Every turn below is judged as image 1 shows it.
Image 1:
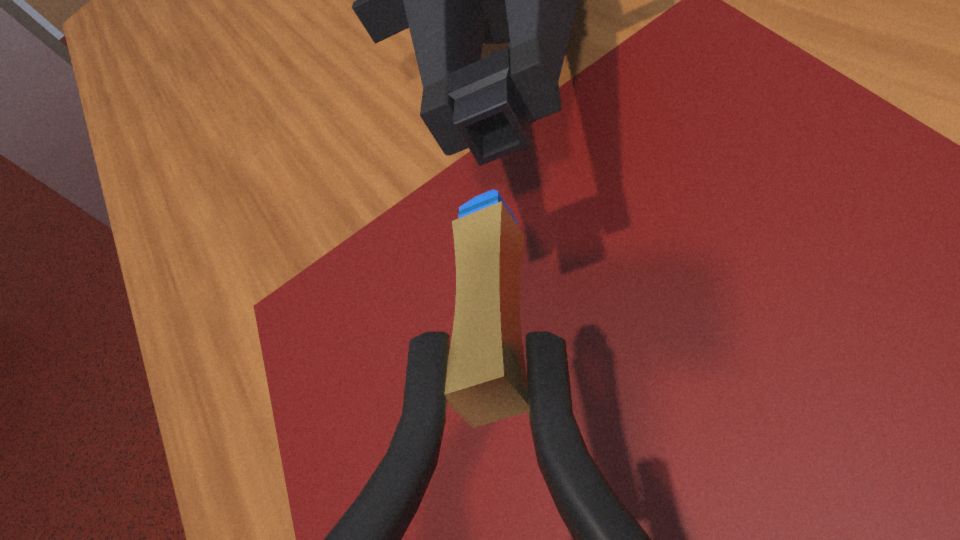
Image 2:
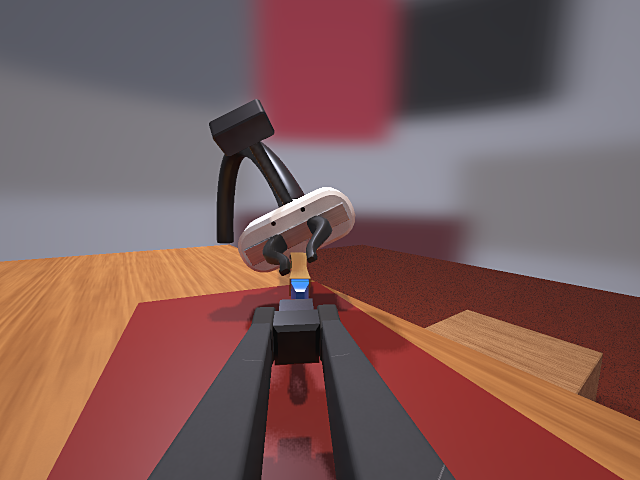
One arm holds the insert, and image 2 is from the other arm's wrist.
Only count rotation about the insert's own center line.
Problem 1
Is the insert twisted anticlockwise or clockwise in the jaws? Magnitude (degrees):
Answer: anticlockwise, 27.7 degrees
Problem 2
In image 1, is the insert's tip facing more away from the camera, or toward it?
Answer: away
